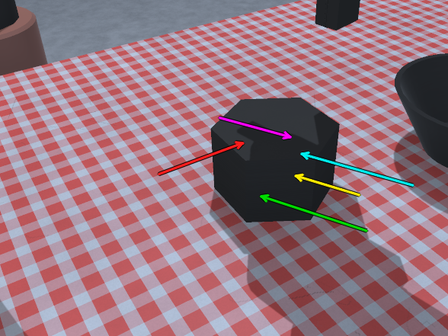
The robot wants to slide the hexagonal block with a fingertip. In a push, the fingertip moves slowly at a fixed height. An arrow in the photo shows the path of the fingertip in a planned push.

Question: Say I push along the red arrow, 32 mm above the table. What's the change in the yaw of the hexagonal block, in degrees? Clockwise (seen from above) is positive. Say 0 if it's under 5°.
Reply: 6
